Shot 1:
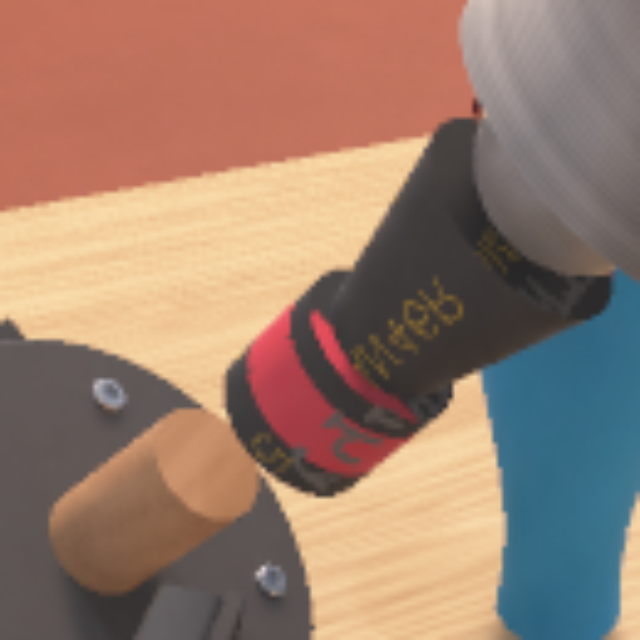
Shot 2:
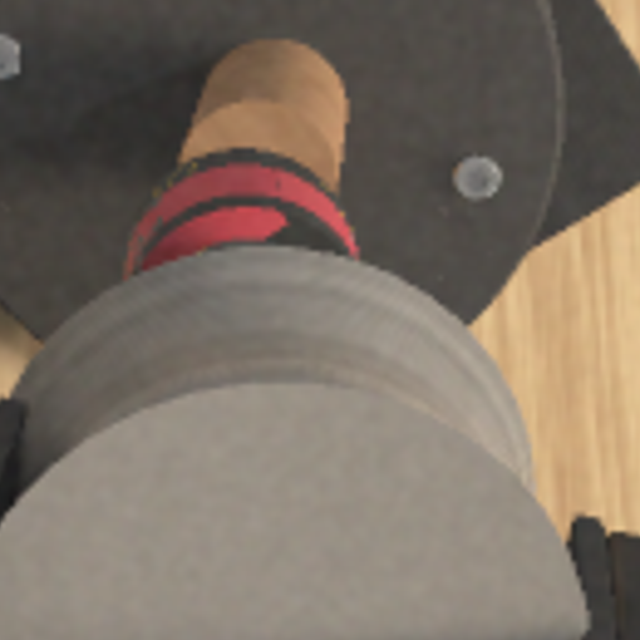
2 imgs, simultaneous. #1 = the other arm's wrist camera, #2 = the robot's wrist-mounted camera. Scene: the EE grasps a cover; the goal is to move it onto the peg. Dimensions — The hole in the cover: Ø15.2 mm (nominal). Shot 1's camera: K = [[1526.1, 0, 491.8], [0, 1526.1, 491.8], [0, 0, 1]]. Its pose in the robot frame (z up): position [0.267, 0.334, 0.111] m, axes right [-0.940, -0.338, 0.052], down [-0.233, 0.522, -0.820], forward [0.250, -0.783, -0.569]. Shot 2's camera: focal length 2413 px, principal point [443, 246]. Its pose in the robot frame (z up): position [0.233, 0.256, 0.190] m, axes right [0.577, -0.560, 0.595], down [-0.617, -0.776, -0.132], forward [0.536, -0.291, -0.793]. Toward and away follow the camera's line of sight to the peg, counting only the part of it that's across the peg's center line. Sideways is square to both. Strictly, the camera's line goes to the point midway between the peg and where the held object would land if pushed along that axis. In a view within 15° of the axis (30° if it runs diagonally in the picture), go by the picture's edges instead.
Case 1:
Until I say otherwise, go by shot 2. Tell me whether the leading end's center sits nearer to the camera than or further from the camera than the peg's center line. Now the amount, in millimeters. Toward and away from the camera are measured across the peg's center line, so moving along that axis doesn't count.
further, 3.2 mm
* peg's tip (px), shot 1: [208, 463]
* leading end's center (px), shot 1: [294, 423]
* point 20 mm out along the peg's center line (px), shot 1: [317, 384]
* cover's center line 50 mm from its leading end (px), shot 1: [613, 137]
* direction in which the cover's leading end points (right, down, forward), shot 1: [-0.66, 0.50, 0.57]
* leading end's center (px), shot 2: [241, 255]
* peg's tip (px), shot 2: [258, 178]
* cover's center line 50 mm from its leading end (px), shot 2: [262, 512]
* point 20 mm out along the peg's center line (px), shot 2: [240, 251]
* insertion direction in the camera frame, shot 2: [0.00, -0.32, 0.95]
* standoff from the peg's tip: 11.8 mm
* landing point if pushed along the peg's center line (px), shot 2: [251, 212]
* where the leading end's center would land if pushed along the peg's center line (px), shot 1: [231, 468]

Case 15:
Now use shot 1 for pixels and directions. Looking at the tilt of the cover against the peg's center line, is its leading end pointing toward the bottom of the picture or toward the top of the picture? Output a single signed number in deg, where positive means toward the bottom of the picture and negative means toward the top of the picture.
5

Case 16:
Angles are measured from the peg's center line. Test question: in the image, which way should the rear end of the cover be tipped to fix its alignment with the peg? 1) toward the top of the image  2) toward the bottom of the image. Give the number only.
2
